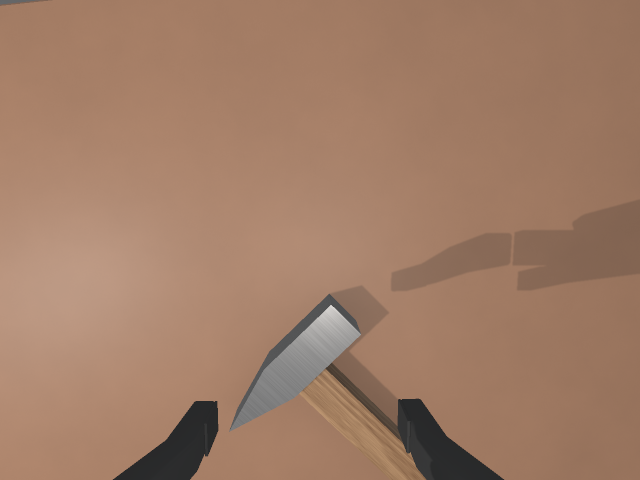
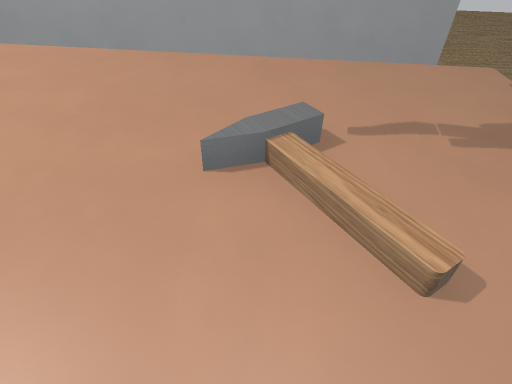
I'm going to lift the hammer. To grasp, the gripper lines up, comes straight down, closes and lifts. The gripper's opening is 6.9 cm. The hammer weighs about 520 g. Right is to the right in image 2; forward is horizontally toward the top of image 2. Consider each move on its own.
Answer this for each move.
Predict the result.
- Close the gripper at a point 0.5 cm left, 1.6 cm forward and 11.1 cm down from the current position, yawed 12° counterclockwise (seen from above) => A finger catches its edge, and pushes it aside.
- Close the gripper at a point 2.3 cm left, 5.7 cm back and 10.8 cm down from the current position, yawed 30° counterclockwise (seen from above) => A finger hits the hammer on the way in.
